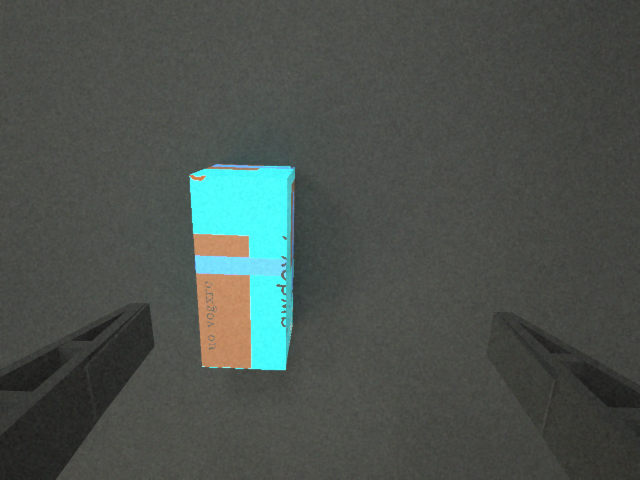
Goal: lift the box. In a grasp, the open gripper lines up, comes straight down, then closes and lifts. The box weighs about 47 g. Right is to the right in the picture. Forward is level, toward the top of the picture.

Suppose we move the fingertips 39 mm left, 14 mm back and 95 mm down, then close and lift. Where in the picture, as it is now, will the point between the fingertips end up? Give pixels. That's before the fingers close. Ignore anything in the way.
(249, 260)

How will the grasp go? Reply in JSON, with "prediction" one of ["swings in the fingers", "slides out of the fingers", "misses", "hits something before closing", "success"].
{"prediction": "success"}

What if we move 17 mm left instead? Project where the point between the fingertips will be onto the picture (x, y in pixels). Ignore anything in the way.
(261, 330)

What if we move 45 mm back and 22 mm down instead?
(321, 405)

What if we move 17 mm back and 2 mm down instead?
(320, 376)

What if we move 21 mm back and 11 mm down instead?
(320, 368)
